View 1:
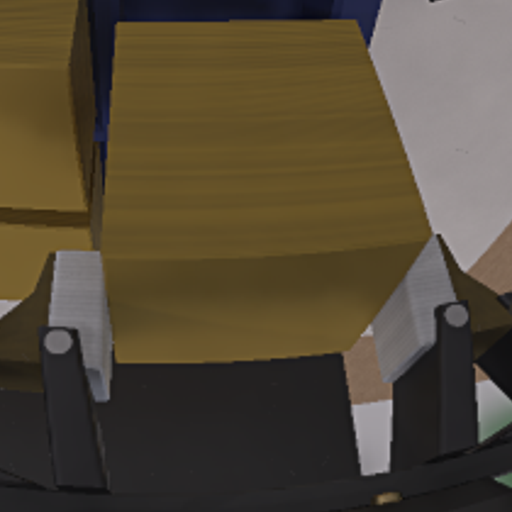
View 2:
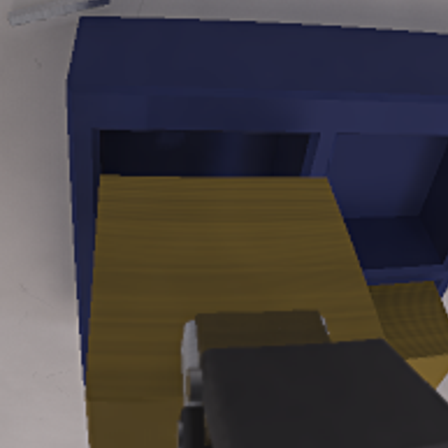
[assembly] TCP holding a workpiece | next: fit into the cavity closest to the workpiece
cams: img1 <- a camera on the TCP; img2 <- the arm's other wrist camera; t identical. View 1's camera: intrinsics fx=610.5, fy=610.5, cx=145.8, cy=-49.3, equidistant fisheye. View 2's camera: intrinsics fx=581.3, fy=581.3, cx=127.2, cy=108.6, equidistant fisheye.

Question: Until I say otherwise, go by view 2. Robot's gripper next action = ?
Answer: It's lined up and straight, so push it straight in.

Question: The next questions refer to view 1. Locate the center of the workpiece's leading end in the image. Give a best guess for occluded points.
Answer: [229, 102]

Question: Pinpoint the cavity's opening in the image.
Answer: [224, 61]

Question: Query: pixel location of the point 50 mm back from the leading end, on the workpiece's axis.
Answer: [249, 282]

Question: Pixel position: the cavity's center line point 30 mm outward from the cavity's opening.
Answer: [235, 148]

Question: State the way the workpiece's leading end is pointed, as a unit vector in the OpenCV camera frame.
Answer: [0.01, -0.55, 0.84]

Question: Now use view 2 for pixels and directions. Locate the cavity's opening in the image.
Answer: [198, 216]

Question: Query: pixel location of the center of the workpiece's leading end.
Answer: [204, 254]

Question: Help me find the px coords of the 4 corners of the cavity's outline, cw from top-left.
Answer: [99, 134], [312, 138], [274, 278], [101, 277]

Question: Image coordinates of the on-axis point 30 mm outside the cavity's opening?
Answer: [208, 299]

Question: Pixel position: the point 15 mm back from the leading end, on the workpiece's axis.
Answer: [209, 298]

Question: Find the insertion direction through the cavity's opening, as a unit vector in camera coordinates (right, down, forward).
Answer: [0.01, -0.54, 0.84]

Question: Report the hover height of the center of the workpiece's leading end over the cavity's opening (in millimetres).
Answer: 15 mm

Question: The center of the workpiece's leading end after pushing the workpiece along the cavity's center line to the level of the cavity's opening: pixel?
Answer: [199, 216]

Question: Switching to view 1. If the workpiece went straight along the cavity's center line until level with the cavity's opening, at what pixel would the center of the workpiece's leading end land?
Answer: [223, 62]
